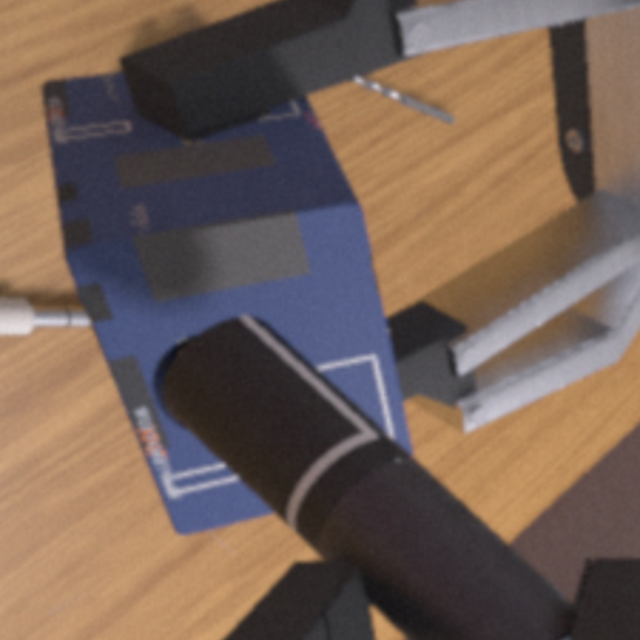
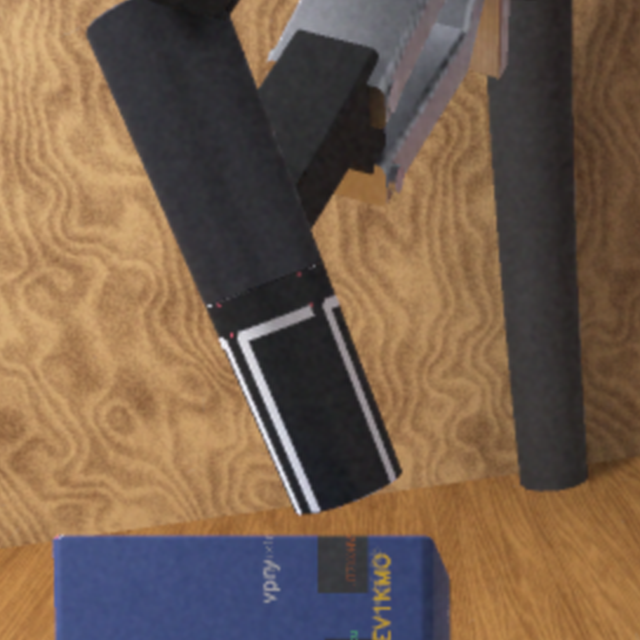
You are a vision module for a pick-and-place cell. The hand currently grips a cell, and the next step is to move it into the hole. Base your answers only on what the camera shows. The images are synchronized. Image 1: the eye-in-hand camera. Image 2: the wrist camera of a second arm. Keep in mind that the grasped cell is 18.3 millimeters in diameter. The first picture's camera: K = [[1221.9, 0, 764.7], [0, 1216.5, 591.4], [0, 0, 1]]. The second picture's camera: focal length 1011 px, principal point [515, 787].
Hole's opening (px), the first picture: [221, 385]
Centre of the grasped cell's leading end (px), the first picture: [219, 367]
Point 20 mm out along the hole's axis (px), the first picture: [242, 461]
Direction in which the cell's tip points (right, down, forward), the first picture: [-0.74, -0.65, 0.18]
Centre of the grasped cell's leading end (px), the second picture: [349, 493]
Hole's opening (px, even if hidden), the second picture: [288, 566]
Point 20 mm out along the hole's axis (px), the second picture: [286, 440]
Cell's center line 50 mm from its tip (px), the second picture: [205, 140]
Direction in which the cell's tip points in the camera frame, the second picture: [0.31, 0.82, 0.47]
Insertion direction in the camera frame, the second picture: [0.00, 1.00, 0.05]
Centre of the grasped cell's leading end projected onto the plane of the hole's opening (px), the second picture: [350, 565]
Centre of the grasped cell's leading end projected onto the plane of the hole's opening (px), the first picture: [208, 326]
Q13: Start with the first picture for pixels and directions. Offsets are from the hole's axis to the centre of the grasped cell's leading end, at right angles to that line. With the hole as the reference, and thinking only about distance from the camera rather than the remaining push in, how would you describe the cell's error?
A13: Closer to the camera than the target
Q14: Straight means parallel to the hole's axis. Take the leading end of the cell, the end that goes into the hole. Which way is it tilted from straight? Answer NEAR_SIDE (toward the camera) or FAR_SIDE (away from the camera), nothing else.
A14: NEAR_SIDE
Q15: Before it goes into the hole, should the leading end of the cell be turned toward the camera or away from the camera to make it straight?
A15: away
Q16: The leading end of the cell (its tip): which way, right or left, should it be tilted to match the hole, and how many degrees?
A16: Right, 26°
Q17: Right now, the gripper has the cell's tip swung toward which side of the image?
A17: Left
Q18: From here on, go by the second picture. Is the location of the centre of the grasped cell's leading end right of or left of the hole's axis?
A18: Right
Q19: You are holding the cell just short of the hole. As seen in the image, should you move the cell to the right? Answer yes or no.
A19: No
